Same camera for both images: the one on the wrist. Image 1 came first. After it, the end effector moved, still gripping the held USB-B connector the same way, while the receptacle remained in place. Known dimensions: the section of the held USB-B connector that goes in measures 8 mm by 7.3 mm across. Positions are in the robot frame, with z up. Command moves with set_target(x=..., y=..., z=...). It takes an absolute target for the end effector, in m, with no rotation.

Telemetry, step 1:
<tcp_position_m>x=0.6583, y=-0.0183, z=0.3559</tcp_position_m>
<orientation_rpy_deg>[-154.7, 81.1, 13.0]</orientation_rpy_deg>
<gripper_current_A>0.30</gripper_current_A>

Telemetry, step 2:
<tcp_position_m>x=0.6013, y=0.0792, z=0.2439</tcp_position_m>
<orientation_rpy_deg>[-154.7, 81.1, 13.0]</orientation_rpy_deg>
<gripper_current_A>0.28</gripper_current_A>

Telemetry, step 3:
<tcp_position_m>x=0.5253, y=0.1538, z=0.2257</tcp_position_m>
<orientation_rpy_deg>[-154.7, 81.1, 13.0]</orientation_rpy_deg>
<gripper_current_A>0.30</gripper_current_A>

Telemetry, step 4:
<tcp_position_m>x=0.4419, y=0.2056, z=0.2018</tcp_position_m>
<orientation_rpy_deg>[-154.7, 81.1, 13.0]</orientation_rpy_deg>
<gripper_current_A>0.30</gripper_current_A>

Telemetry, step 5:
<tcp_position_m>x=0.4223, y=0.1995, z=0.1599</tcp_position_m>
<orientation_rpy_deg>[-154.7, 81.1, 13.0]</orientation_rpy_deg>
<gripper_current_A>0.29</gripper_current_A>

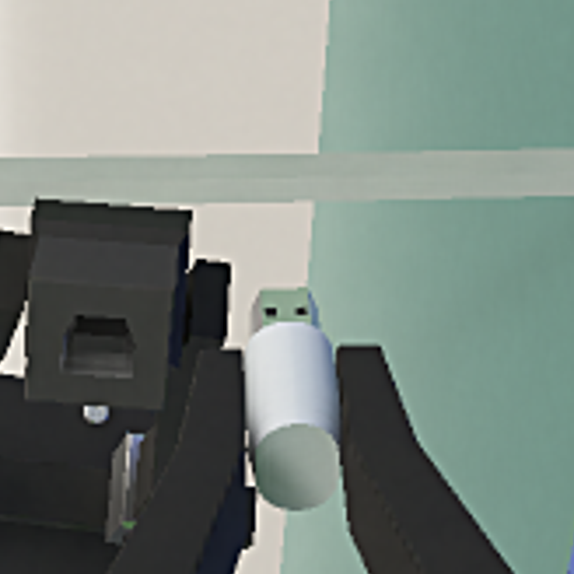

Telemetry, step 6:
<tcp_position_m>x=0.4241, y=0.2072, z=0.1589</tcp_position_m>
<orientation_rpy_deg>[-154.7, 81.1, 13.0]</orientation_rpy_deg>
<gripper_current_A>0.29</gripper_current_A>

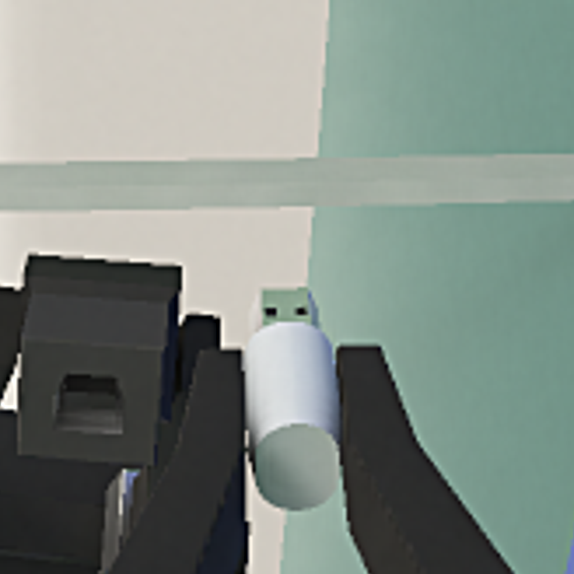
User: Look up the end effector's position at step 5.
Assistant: x=0.4223, y=0.1995, z=0.1599
